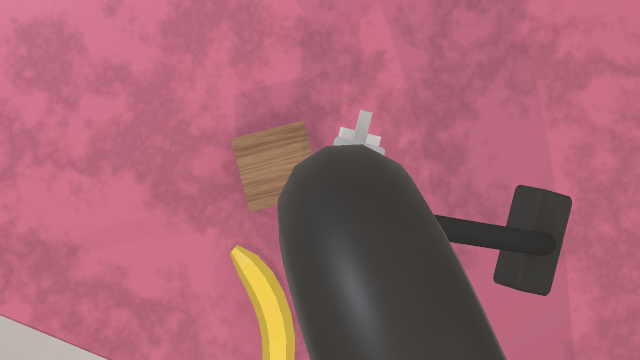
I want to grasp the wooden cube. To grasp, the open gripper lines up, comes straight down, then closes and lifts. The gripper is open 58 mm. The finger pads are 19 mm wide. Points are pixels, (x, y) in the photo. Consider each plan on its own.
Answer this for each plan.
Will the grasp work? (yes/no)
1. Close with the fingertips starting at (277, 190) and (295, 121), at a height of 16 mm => no
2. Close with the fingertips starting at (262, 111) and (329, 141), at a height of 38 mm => no
